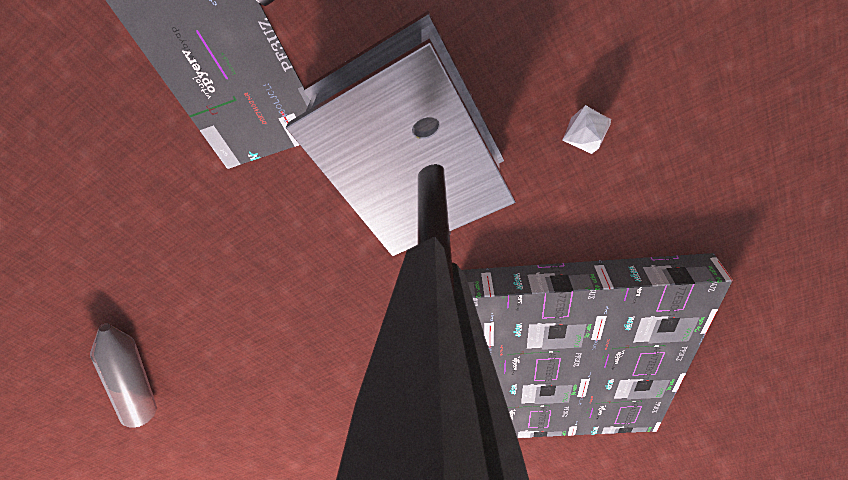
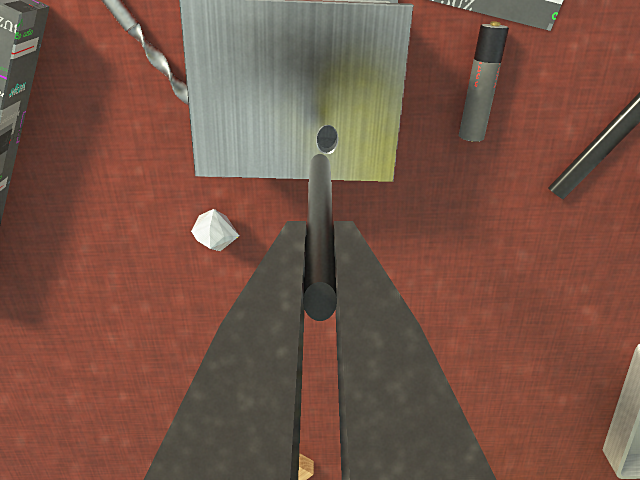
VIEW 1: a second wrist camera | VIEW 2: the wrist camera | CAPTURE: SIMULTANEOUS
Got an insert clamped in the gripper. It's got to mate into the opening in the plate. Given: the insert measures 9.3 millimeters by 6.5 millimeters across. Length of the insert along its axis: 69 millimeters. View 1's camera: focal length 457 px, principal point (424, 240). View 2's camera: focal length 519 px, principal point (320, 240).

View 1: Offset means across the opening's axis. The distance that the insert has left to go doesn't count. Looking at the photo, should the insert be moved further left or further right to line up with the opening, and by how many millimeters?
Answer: Further left, 1 mm
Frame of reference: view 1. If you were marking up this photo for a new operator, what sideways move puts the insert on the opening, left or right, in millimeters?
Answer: Left, 1 mm
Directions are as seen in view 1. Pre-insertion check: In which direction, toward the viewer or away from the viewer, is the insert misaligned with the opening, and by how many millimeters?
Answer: Away from the viewer, 3 mm
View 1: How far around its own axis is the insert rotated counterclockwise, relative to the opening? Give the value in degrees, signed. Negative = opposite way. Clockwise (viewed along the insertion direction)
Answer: 2
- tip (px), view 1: (430, 174)
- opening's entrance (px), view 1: (425, 128)
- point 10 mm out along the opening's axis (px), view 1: (426, 141)
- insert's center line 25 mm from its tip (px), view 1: (432, 223)
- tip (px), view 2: (319, 168)
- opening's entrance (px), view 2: (327, 139)
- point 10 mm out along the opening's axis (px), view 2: (327, 149)
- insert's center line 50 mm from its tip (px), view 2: (319, 252)
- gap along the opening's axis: 27 mm
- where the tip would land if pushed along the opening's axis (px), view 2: (319, 139)
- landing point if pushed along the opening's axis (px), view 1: (429, 134)
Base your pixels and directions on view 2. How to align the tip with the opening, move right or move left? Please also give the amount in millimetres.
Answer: right, 3 mm
